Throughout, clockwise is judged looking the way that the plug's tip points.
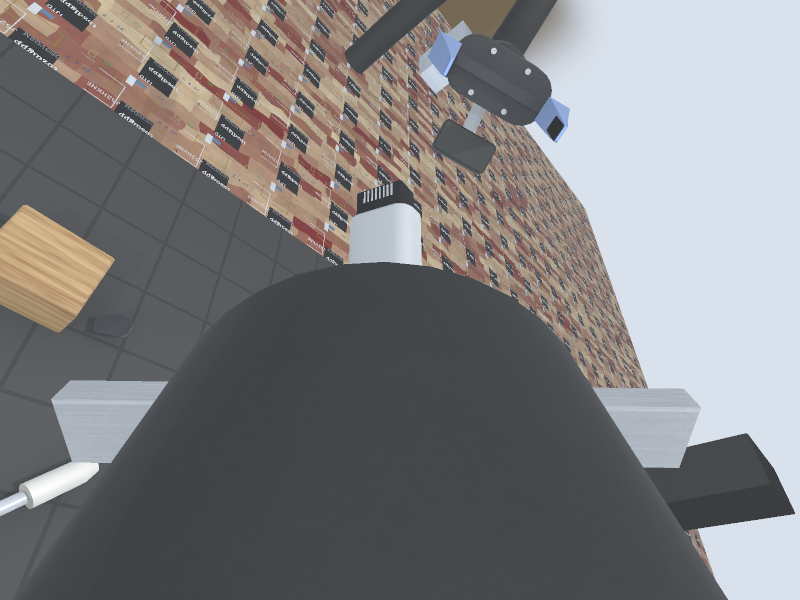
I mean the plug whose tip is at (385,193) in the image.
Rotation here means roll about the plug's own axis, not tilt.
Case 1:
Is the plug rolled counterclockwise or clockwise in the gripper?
counterclockwise
